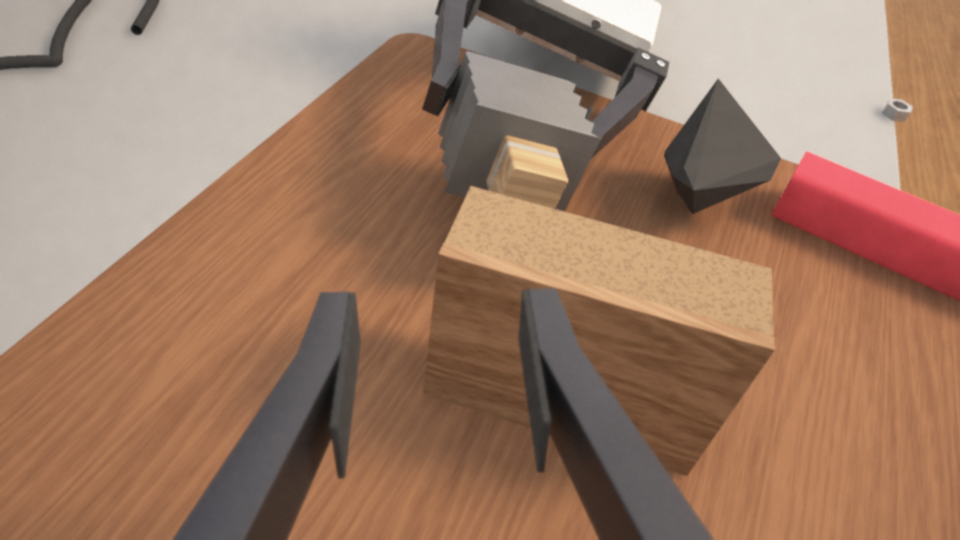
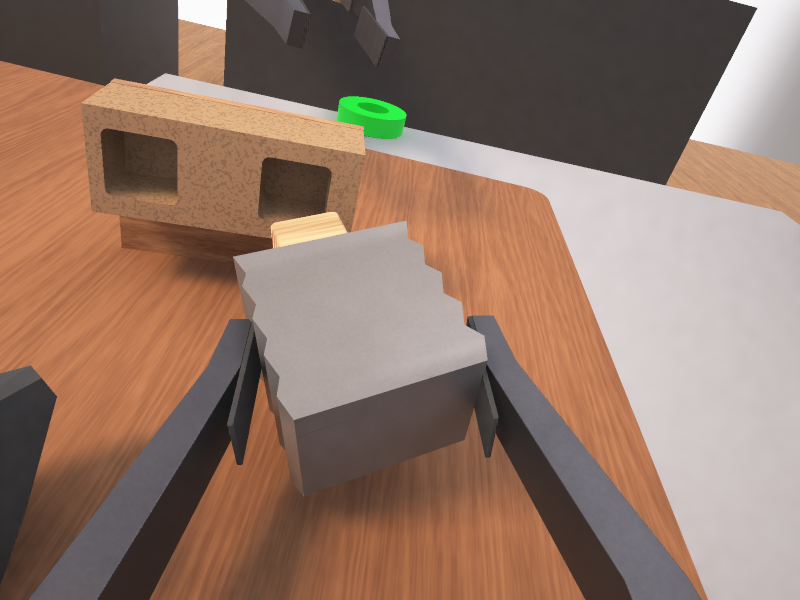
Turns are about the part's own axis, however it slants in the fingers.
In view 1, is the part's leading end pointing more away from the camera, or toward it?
Toward
